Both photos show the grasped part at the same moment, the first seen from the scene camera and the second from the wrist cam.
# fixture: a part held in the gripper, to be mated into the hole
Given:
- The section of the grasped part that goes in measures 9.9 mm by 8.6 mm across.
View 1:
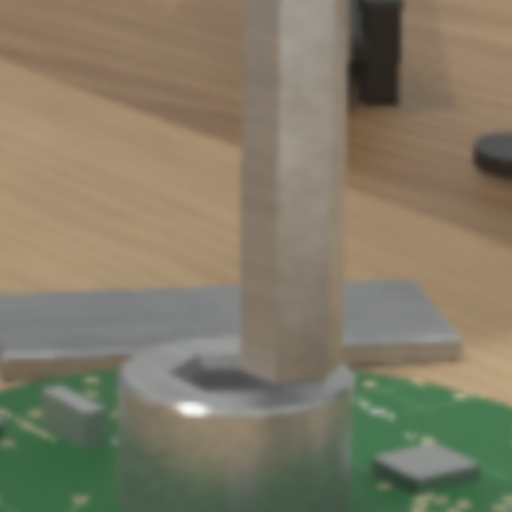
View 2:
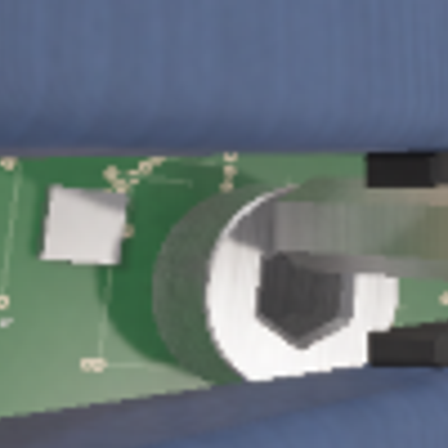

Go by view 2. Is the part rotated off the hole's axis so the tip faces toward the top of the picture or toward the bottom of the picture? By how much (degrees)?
up, 1.1 degrees
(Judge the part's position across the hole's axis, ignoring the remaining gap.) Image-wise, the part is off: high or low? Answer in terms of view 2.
High
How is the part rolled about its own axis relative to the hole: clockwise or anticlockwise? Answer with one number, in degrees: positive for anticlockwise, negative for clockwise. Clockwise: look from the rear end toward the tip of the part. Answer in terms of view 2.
7.9
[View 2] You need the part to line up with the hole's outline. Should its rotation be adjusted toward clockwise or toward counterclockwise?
It should be adjusted toward clockwise.
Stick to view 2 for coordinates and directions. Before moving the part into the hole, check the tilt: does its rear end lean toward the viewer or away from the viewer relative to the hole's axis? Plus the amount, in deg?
away, 0.2 degrees
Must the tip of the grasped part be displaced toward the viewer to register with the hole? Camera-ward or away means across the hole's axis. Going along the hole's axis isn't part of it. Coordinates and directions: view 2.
no
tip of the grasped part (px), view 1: (290, 372)
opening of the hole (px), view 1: (236, 372)
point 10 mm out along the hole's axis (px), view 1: (239, 271)
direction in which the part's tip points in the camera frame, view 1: [-0.03, 0.97, 0.25]
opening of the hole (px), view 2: (306, 290)
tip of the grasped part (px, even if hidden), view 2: (310, 223)
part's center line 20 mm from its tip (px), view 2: (411, 227)
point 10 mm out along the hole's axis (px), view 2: (354, 292)
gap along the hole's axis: 2 mm
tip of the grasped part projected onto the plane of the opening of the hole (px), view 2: (302, 223)
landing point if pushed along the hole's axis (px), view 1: (290, 390)
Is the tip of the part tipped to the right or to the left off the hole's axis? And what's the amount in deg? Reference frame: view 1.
right, 0.9 degrees
